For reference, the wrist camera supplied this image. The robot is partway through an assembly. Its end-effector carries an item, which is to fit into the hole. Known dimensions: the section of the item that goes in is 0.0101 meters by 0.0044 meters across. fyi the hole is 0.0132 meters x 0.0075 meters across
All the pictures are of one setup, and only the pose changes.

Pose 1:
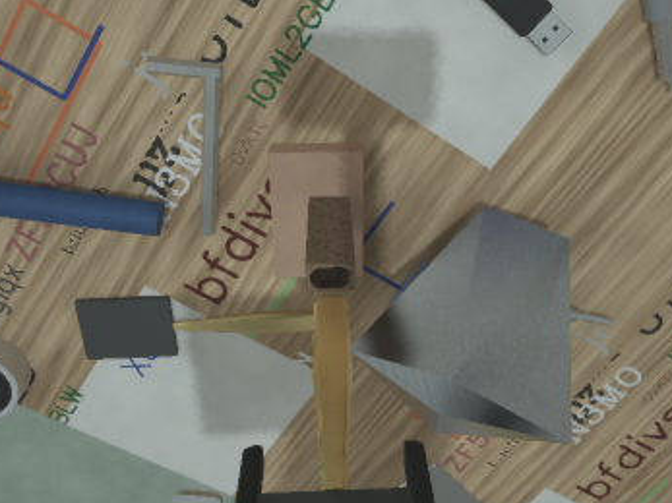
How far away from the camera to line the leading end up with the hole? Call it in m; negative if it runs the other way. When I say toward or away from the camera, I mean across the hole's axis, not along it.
0.000
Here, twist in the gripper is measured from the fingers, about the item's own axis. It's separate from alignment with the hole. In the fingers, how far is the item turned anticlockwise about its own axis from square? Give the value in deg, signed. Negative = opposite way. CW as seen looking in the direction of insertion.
0

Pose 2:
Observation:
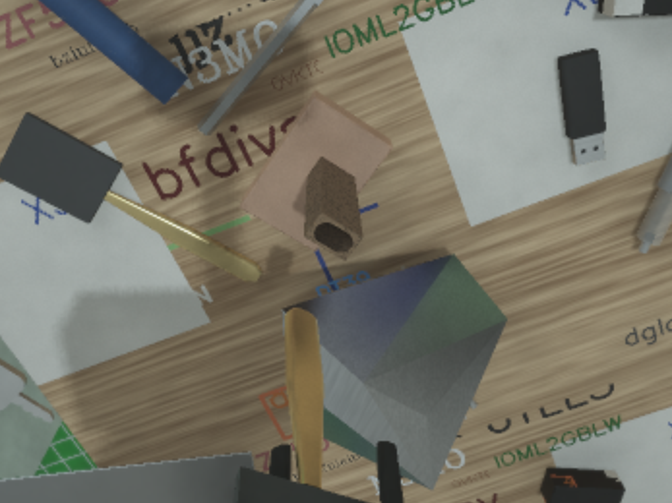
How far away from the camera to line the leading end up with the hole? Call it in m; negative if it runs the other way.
-0.017
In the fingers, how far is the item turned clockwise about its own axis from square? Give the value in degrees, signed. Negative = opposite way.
25
